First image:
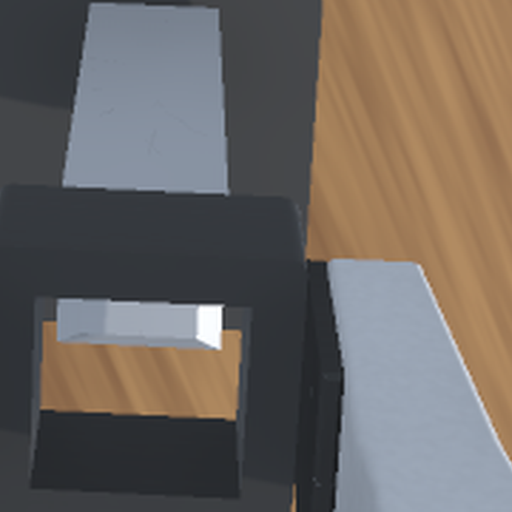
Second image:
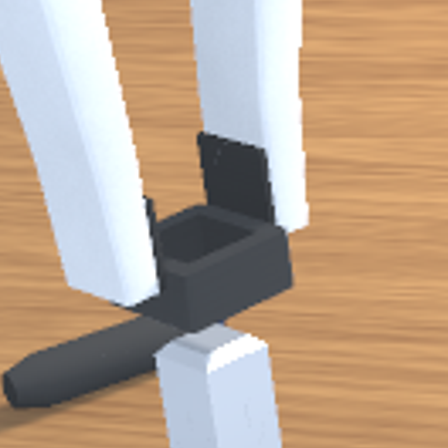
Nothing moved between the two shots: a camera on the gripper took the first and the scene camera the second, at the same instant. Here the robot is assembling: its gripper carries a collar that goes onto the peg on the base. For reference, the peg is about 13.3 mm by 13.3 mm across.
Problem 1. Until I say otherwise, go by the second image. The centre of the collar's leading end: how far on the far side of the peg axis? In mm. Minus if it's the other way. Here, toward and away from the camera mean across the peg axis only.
+1
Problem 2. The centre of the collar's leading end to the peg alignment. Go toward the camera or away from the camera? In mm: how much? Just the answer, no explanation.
1 mm toward
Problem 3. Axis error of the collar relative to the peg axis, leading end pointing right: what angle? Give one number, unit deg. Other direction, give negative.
-0.1
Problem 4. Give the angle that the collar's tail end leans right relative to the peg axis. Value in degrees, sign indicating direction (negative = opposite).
+0.1
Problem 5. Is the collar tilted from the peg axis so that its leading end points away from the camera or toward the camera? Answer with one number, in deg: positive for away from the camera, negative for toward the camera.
+0.2
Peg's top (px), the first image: (141, 282)
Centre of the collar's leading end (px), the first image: (142, 325)
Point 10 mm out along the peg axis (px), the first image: (137, 347)
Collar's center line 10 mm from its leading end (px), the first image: (139, 398)
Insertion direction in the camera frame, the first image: [0.02, -0.23, 0.97]
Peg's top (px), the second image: (209, 338)
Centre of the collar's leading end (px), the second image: (201, 295)
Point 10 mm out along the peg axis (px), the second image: (200, 283)
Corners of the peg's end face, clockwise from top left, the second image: (169, 342), (212, 321), (248, 334), (205, 355)
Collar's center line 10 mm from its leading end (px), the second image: (193, 239)
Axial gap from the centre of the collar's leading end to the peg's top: 8 mm
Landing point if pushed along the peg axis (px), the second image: (208, 337)
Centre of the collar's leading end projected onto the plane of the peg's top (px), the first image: (144, 277)
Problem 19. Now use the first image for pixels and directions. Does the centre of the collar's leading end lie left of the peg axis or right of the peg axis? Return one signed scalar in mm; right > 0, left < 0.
0
